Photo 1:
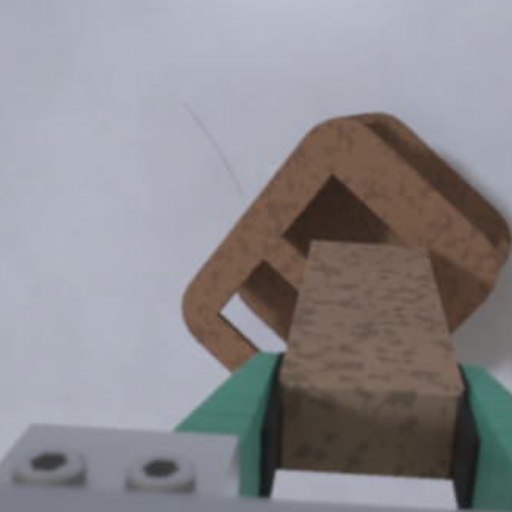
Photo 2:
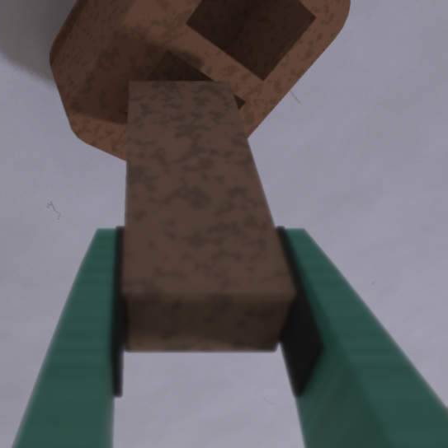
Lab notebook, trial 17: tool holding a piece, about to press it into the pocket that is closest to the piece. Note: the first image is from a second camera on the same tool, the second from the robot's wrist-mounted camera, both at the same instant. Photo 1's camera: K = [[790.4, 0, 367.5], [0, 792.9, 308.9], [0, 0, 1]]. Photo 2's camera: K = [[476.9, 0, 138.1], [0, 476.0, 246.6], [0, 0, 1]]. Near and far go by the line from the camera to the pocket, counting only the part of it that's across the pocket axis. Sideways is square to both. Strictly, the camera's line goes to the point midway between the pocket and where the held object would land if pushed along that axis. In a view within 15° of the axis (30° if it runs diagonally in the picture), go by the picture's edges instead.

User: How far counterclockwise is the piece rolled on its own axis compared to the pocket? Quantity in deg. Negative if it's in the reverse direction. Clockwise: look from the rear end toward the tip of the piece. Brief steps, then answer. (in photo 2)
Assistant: Across its tip, its midline runs from (132, 106) to (222, 106)
Matched to the pocket, that would run from (141, 81) to (210, 129)
So it's rolled about 36° counterclockwise
Answer: 36
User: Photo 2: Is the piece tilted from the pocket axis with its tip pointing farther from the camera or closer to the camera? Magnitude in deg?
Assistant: 11° farther
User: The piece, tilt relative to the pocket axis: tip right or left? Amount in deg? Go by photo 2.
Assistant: 12° right
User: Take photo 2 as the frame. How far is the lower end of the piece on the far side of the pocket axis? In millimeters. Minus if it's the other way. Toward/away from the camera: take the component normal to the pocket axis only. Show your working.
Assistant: Photo 2: tip at (177, 106), pocket at (186, 107)
Photo 1: tip at (366, 274), pocket at (354, 250)
Let g be the gap along the axis, d the offset away from photo 2's camera, and s the offset to the right in photo 2
s ≈ -1.7 mm
In photo 2 it looks -1.5 mm out along the axis: 0.6 g + 0.8 d + 0.01 s = -1.5
In photo 1 it looks 5.4 mm across the axis (down is positive): -0.99 d - 0.16 s = 5.4
Solving: g = 4.4 mm, d = -5.2 mm
Answer: -5.2
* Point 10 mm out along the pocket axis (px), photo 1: (340, 260)
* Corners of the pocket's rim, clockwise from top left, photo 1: (332, 173), (431, 265), (375, 325), (280, 236)
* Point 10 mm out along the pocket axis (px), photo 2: (200, 128)
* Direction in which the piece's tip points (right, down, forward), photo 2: [0.00, -0.69, 0.72]
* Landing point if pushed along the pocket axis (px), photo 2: (171, 97)
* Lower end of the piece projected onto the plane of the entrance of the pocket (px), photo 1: (372, 269)
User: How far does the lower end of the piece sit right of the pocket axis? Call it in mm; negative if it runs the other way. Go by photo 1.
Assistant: 4.0
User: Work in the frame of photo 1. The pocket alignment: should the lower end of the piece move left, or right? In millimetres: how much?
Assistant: 4.0 mm left
